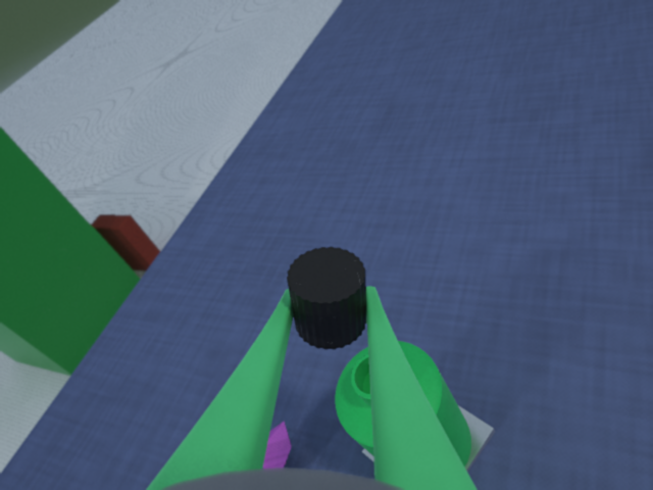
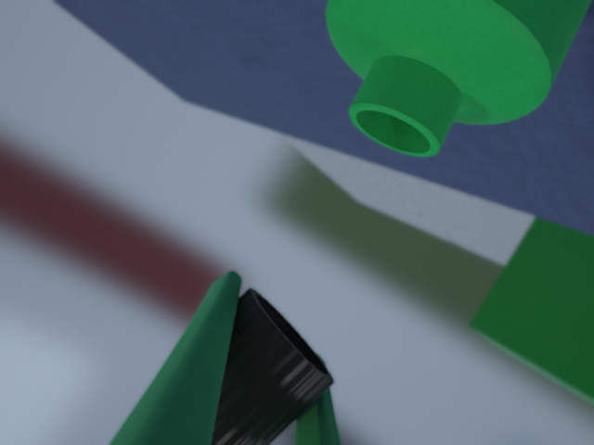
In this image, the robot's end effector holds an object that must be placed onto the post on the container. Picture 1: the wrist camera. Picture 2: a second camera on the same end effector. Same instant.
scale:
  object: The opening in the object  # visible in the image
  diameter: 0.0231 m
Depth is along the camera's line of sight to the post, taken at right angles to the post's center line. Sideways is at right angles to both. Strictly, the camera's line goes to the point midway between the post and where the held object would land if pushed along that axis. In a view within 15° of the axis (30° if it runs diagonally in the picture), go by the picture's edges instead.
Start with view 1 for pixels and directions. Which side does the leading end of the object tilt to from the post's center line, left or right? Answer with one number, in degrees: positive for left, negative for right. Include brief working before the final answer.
Leading end at [330, 320]
20 mm back along its center line: [327, 283]
If it were straight, that would be at [308, 292]
The difference has a component of 19.7 px right
At about 2.88 px/mm, that's 19.7 / 2.88 = 6.8 mm
Its back end leans asin(6.8 / 20) = 20° that way, so its leading end points left
=> 20
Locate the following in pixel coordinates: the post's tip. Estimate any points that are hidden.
[373, 374]
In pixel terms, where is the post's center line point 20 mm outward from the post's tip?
[358, 355]
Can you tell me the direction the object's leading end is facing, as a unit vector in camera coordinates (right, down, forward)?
[0.06, 0.74, 0.68]
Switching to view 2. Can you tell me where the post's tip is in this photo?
[392, 132]
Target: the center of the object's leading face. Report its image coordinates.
[291, 333]
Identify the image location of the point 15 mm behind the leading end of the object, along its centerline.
[240, 381]
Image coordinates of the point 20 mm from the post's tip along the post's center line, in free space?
[353, 210]
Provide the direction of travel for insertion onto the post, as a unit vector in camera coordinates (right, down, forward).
[0.45, -0.89, 0.08]
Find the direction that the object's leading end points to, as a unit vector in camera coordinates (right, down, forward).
[0.73, -0.68, 0.07]
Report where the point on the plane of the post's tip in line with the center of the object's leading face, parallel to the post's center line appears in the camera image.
[392, 132]
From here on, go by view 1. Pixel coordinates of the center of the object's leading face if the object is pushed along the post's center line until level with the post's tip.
[373, 374]
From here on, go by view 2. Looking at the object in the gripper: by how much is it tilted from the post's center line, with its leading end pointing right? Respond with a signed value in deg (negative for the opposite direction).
20
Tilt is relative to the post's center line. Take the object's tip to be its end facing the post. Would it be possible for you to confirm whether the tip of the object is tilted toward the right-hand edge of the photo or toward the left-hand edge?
It is tilted toward the right-hand edge.
